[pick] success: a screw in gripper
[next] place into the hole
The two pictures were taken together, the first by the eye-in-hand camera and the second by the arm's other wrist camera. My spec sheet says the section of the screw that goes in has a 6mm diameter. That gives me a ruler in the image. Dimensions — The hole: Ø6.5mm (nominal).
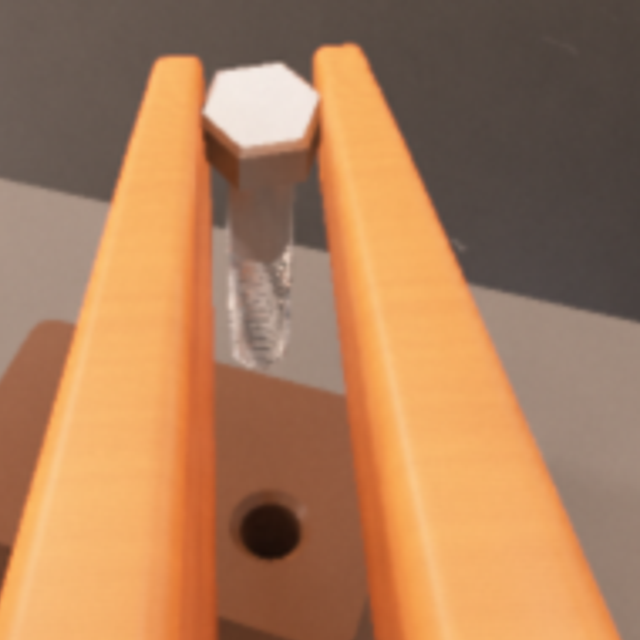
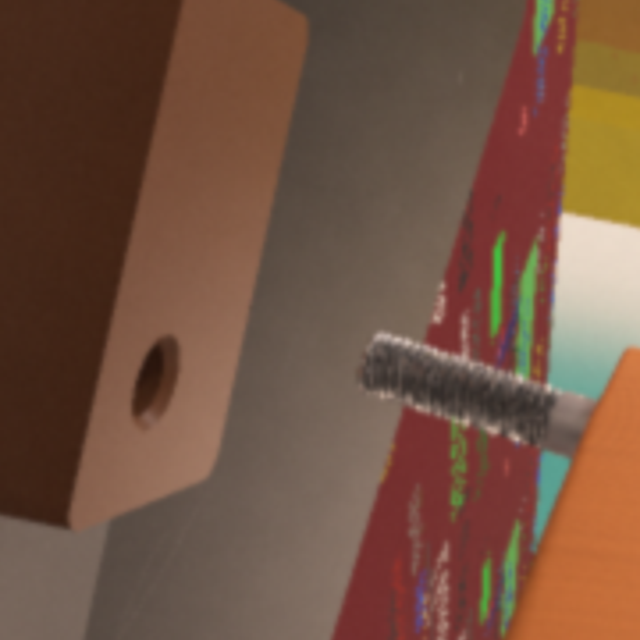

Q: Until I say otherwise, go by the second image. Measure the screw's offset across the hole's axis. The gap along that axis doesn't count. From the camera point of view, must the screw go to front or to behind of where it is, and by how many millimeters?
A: To front, 9.5 mm
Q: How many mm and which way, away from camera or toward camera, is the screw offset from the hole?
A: 9.5 mm away from the camera.
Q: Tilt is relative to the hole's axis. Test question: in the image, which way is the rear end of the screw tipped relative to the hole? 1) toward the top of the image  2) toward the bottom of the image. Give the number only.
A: 2
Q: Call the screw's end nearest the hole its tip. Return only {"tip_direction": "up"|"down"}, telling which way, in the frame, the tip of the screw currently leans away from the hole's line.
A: {"tip_direction": "up"}
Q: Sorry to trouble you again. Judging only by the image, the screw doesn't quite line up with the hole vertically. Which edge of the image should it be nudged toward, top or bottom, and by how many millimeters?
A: Bottom, 5.7 mm
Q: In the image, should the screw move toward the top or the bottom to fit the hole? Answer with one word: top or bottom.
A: bottom
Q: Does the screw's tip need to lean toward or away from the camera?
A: It needs to lean toward the camera.
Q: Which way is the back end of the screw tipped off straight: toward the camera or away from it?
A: The back end is tipped toward the camera.
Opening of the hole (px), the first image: [270, 525]
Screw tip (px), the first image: [259, 344]
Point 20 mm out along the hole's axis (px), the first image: [264, 404]
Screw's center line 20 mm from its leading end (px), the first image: [260, 228]
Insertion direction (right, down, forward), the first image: [0.06, 0.78, 0.62]
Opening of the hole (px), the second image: [156, 382]
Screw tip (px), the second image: [371, 361]
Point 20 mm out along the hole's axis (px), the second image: [382, 429]
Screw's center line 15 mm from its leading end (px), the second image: [518, 408]
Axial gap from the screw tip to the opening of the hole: 15.3 mm
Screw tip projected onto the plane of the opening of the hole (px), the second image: [214, 329]
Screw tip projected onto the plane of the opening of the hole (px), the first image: [263, 435]
